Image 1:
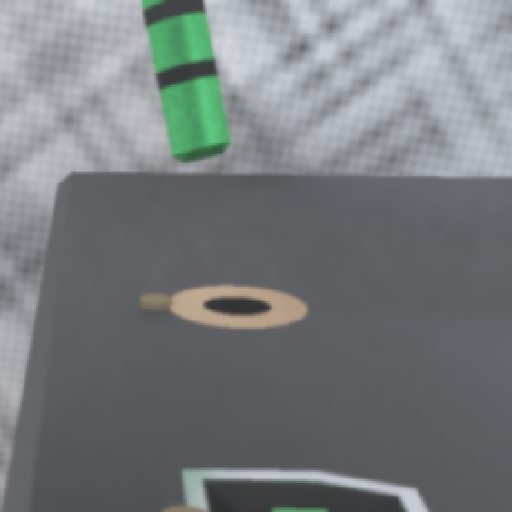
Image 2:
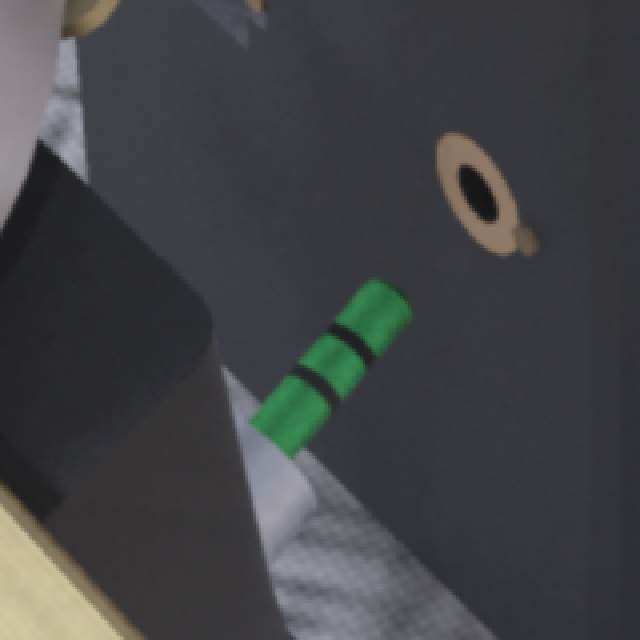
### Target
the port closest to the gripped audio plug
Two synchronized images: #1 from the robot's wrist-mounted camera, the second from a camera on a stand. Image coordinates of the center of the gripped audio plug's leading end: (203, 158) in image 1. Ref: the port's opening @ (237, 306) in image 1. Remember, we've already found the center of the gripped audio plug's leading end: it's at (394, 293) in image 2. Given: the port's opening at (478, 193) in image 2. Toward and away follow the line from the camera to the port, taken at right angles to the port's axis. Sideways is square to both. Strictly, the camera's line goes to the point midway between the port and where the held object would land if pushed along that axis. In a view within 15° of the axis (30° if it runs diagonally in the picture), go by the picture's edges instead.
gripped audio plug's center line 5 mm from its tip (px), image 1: (186, 70)
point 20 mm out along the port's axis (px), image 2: (217, 336)
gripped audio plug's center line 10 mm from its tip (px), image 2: (294, 412)
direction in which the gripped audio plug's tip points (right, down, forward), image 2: [0.64, -0.66, 0.38]
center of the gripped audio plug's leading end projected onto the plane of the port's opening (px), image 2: (502, 234)
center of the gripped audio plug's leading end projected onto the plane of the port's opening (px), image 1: (195, 297)
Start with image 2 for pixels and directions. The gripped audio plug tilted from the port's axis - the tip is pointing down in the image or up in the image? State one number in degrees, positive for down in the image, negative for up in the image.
-19
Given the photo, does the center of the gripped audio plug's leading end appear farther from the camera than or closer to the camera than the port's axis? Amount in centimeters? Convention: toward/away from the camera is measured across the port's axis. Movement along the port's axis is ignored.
closer, 0.02 cm
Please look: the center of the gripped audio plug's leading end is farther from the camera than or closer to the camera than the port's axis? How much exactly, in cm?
closer, 0.02 cm
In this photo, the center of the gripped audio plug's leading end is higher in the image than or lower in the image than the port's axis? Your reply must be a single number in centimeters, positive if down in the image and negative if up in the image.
0.29
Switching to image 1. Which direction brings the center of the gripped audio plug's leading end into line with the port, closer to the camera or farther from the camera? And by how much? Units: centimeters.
closer, 0.14 cm
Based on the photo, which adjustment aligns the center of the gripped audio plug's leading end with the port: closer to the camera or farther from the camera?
closer
